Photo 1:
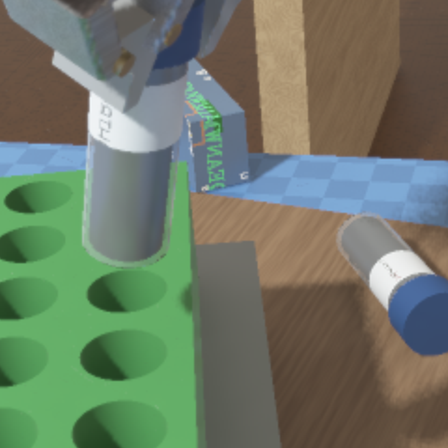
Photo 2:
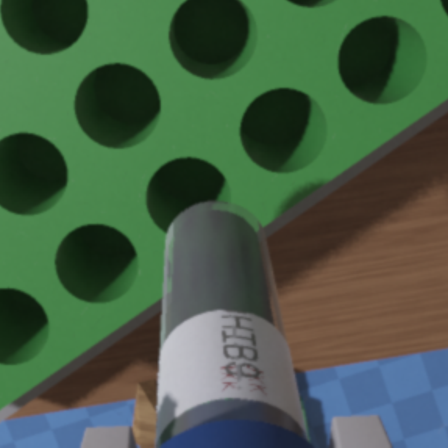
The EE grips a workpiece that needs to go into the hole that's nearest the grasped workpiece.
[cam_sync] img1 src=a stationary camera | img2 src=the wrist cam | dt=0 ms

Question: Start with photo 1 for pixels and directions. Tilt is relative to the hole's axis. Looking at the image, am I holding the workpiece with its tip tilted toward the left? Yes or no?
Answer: Yes
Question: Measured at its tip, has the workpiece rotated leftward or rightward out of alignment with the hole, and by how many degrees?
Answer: Leftward, 10°
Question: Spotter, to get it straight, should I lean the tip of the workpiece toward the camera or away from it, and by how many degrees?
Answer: Toward the camera, 7°
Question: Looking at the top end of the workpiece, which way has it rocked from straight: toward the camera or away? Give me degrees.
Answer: Toward the camera, 7°
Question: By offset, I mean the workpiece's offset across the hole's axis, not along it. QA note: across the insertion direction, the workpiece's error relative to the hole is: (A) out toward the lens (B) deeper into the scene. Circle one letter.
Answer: B
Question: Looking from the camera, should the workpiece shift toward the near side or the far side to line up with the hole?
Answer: Near side
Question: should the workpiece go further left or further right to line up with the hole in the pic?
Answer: further left
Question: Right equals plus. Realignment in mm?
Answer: -3.6 mm
